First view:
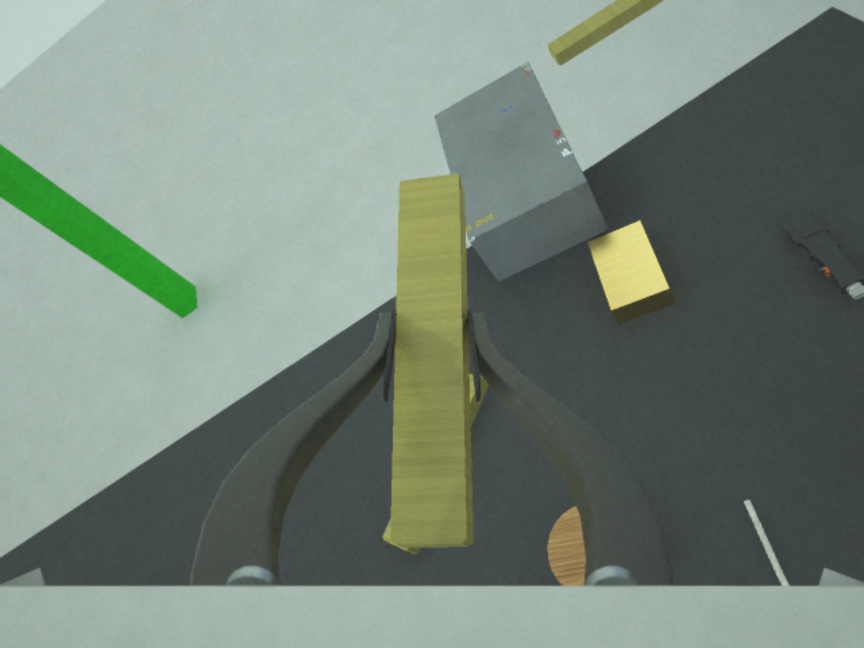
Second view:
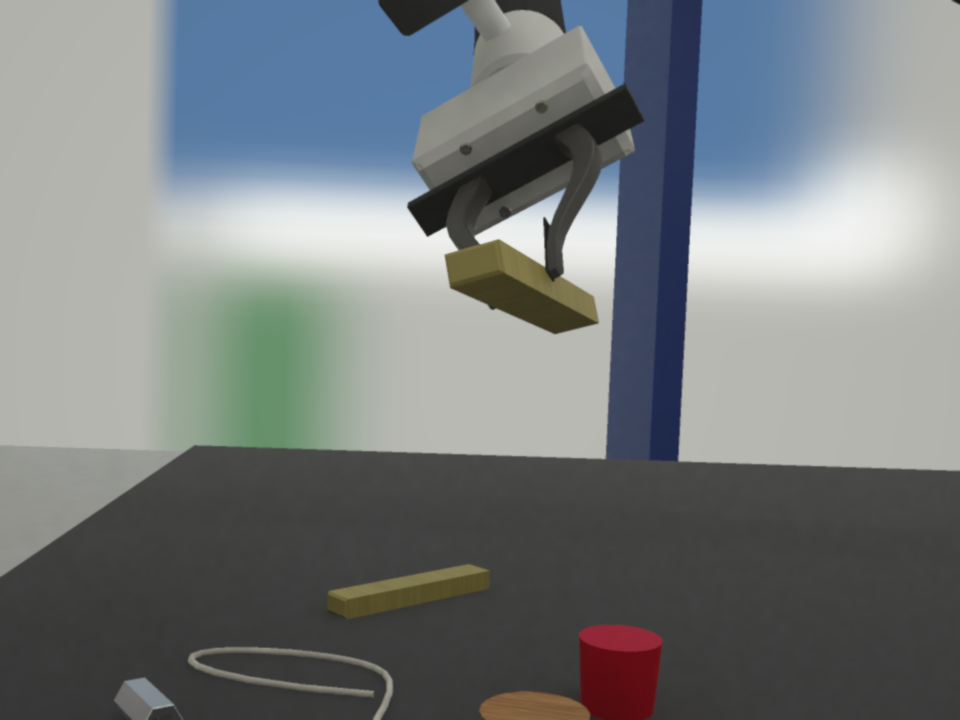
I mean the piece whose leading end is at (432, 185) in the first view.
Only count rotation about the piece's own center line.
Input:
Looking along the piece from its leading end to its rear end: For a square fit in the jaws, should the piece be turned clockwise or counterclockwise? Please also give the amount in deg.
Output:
12° counterclockwise
